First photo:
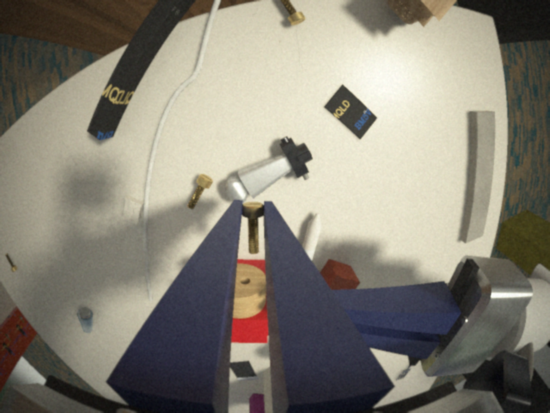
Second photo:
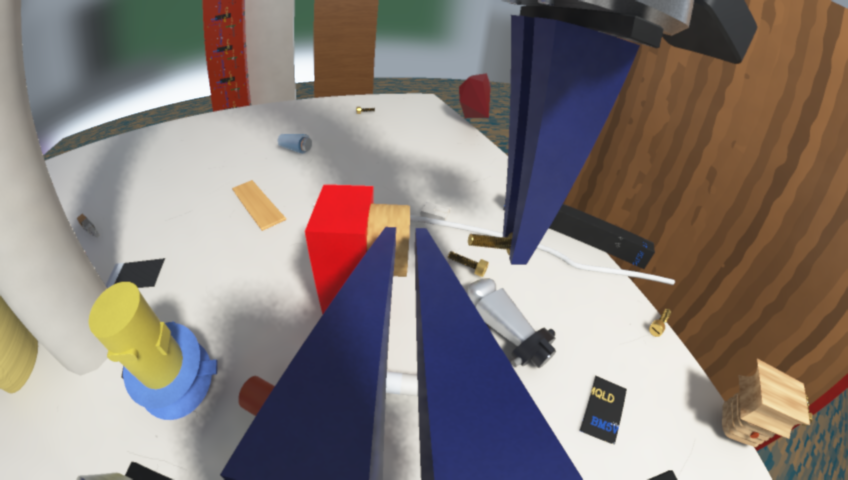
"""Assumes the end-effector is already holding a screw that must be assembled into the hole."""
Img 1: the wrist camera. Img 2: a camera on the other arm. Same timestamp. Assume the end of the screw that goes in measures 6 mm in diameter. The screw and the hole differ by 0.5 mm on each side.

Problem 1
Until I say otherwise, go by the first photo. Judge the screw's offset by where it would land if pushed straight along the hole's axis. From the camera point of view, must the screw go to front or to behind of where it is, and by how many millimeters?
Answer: To behind, 8.8 mm
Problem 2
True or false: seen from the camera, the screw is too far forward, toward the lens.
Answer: True
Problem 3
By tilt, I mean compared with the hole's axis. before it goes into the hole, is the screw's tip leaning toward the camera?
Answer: yes
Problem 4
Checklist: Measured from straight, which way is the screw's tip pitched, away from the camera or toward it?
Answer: The tip is pitched 7° toward the camera.
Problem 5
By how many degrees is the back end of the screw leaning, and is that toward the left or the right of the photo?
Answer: 2°, toward the left.
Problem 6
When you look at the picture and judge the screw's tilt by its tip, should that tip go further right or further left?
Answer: The tip should go further left.
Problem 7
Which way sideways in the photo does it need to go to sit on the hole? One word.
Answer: left
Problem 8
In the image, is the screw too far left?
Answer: No
